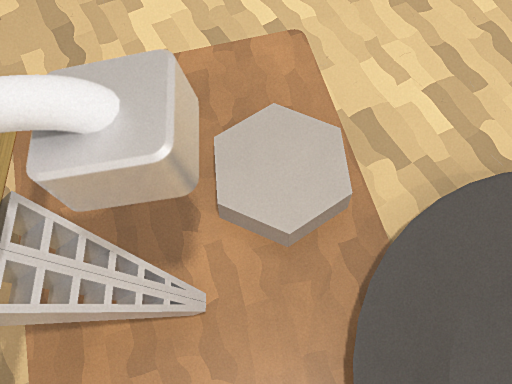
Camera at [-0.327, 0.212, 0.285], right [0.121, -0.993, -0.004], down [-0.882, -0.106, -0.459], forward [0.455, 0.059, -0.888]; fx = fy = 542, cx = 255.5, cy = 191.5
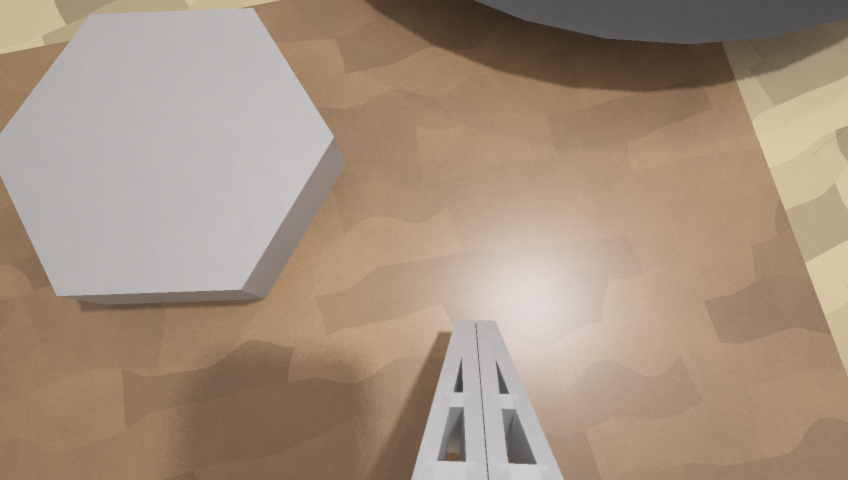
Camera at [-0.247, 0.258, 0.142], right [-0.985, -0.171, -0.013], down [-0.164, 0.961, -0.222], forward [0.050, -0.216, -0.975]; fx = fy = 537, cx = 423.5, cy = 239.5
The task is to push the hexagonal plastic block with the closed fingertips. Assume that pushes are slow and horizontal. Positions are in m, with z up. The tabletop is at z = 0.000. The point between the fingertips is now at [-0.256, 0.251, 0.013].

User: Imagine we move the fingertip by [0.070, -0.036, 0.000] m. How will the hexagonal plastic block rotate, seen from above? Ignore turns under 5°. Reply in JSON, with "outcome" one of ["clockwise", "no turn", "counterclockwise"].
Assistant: {"outcome": "counterclockwise"}

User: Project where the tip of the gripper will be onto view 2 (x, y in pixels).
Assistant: [227, 148]

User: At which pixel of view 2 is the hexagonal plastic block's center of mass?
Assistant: [178, 157]
